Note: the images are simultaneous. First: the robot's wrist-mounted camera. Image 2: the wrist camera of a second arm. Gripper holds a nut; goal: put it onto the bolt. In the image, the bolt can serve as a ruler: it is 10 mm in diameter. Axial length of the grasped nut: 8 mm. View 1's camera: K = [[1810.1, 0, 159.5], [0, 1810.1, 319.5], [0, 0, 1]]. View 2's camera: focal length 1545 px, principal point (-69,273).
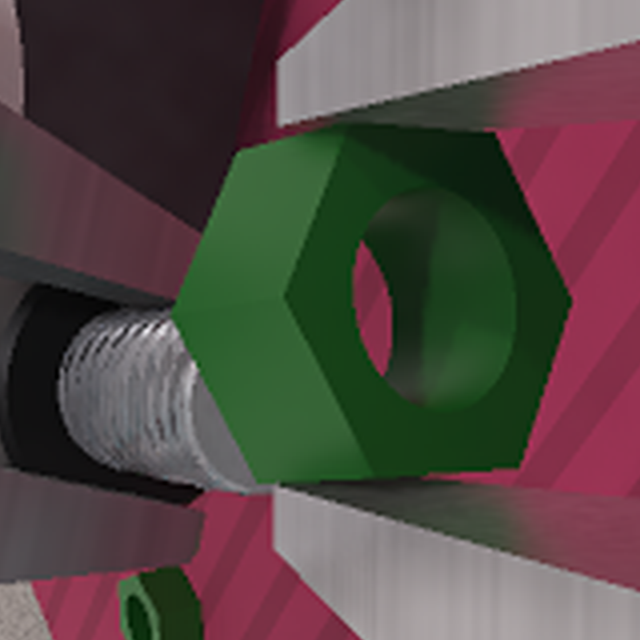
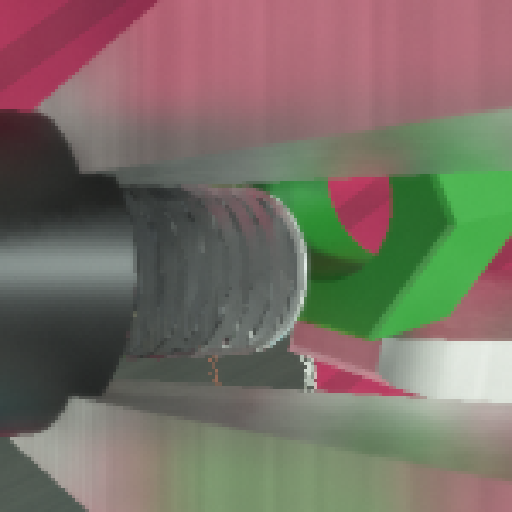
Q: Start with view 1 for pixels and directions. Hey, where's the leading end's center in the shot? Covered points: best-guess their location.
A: (315,317)
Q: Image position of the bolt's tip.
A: (266,402)
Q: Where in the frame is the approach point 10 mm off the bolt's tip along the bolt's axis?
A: (378,415)
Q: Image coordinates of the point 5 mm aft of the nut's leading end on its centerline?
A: (385,306)
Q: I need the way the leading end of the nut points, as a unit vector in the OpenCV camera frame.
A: [-0.59, 0.10, 0.80]
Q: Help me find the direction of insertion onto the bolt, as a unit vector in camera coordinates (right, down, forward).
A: [-0.47, -0.02, 0.88]
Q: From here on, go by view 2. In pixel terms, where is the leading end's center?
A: (315,196)
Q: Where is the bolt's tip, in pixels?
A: (249,270)
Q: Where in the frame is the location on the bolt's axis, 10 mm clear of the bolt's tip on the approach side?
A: (365,269)
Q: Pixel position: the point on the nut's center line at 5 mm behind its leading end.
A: (364,186)
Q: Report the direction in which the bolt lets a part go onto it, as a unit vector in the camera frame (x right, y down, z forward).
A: [-0.84, 0.01, -0.55]
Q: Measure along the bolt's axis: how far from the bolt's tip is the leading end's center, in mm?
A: 4.5 mm
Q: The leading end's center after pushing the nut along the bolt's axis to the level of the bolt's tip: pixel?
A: (261,194)
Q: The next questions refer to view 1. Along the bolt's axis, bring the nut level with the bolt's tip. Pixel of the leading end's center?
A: (268,316)
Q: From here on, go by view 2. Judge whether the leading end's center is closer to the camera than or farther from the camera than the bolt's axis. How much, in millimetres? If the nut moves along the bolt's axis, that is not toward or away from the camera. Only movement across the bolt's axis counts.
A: 0.9 mm closer
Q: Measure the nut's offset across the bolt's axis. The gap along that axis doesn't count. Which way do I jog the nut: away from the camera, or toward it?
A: away
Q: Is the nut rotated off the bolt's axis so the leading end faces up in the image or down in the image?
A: Down
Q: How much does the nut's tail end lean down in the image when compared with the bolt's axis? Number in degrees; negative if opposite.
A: -8
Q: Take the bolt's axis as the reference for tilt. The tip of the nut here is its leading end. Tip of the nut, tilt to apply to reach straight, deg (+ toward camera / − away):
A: -7°
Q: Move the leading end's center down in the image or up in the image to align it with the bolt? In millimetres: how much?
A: 4.4 mm down
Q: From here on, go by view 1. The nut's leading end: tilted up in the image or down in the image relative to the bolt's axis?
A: Down
